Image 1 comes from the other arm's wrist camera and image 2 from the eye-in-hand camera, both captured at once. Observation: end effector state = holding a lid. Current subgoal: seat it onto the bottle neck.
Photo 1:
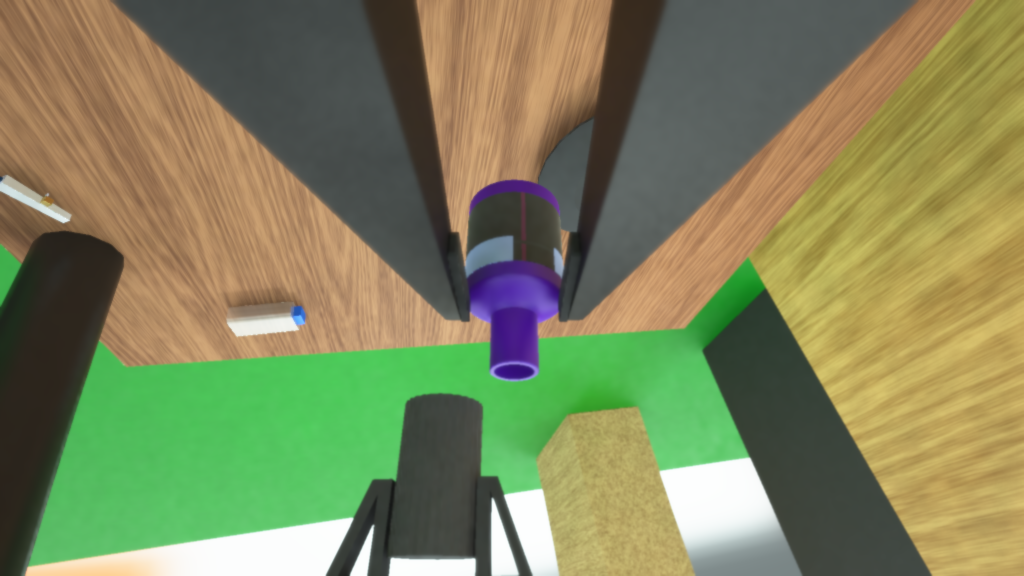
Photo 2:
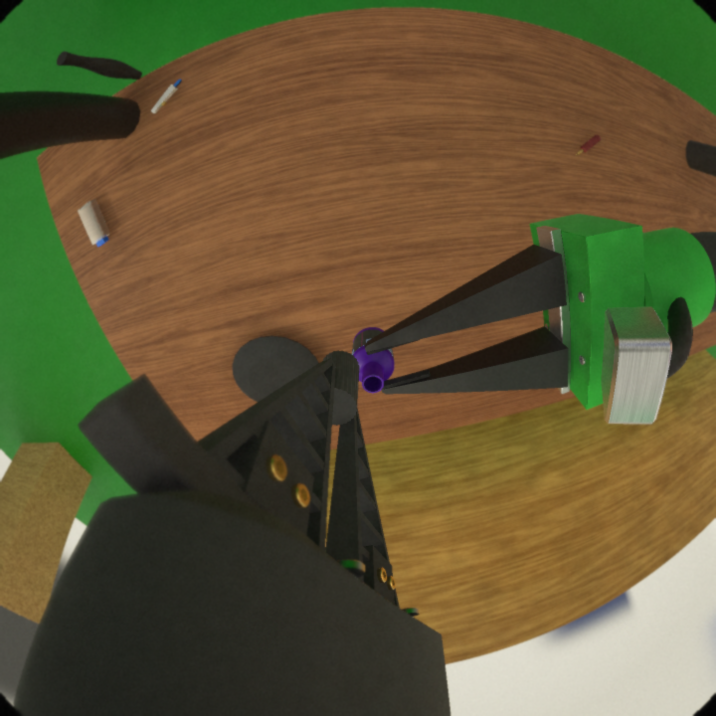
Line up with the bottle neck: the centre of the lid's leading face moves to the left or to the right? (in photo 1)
Right
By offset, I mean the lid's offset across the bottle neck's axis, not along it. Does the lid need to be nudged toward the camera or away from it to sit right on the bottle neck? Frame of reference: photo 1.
Toward it
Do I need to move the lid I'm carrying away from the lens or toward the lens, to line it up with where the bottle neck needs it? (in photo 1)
I need to move it toward the lens.
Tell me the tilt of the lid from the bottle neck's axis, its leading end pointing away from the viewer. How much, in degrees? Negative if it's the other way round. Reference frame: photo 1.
0
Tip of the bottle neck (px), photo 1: (514, 372)
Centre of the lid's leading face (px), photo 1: (444, 406)
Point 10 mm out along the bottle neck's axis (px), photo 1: (514, 418)
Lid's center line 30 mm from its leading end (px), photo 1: (432, 557)
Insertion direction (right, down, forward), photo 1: [0.00, -0.85, 0.53]
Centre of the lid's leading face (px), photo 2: (340, 367)
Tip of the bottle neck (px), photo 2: (372, 384)
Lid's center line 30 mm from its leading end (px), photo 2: (333, 407)
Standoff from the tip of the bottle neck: 0.41 cm
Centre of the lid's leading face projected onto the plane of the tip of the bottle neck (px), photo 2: (341, 363)
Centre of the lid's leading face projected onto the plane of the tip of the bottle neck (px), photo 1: (445, 389)
